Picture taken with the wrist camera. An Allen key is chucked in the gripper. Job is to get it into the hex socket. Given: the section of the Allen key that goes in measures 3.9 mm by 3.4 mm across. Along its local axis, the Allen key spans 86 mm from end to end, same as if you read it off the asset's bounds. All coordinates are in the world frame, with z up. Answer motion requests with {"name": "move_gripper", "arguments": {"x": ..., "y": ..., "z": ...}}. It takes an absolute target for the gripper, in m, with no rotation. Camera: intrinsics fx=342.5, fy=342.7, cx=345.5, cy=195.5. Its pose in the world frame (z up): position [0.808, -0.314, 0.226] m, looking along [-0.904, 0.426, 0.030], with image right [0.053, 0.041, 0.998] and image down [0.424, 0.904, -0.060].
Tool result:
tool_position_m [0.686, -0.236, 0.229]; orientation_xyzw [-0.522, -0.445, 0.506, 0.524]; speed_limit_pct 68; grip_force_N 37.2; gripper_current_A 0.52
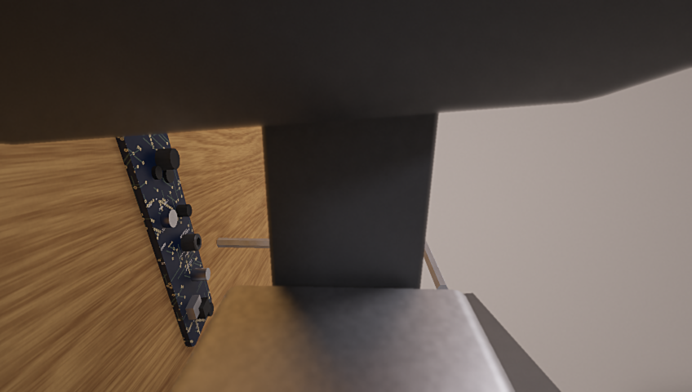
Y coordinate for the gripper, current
-0.236 m

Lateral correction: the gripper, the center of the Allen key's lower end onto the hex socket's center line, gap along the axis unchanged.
{"name": "move_gripper", "arguments": {"x": 0.685, "y": -0.236, "z": 0.229}}

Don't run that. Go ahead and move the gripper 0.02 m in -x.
{"name": "move_gripper", "arguments": {"x": 0.666, "y": -0.236, "z": 0.229}}
